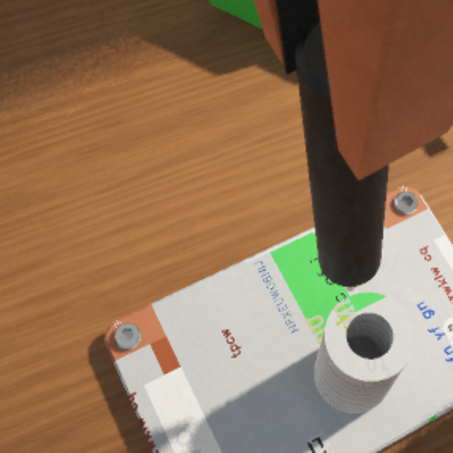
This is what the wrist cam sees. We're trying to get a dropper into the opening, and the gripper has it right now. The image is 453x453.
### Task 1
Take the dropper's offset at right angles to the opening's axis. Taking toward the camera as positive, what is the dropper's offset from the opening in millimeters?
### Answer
-6.5 mm

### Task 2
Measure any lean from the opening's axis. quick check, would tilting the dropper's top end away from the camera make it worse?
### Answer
no

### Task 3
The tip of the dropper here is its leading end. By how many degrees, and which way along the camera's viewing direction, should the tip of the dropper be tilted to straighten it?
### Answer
4° toward the camera

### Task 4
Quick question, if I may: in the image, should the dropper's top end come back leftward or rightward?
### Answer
It should come back 5° rightward.

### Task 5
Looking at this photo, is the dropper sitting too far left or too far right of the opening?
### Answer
It's sitting too far left.
